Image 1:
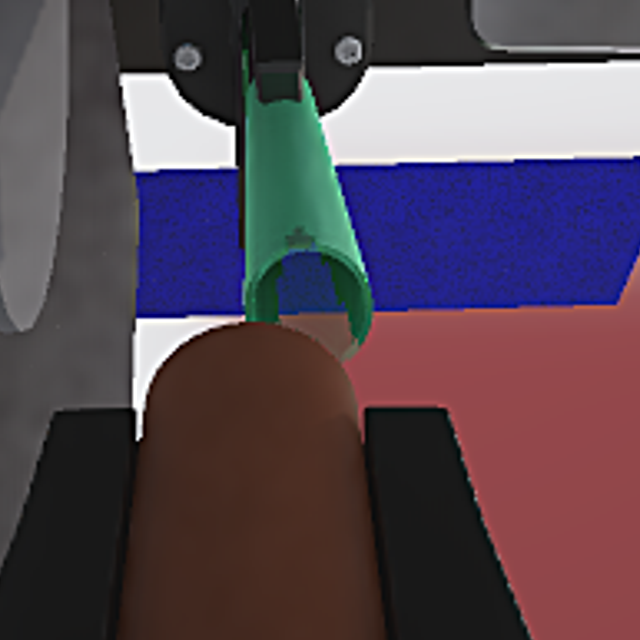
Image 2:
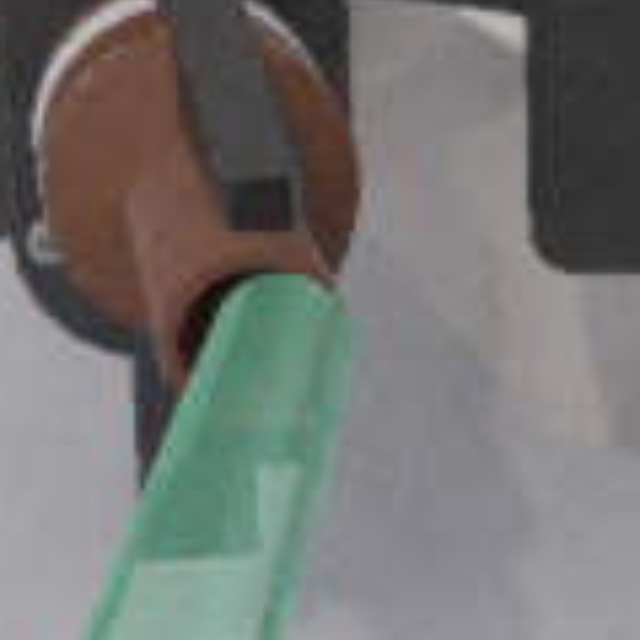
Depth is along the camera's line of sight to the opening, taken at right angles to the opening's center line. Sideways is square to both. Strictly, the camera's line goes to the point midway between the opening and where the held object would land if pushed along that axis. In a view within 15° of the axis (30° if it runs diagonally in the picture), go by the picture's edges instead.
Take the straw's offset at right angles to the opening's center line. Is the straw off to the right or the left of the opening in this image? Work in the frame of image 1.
The right
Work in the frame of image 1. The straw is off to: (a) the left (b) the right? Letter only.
b
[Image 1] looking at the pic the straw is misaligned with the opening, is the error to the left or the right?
to the right
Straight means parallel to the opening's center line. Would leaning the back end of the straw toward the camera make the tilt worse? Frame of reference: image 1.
No
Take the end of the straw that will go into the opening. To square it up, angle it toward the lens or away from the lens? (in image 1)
Away from the lens
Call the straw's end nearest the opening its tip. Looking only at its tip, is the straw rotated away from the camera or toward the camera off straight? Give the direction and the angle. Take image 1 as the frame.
Toward the camera, 14.9°
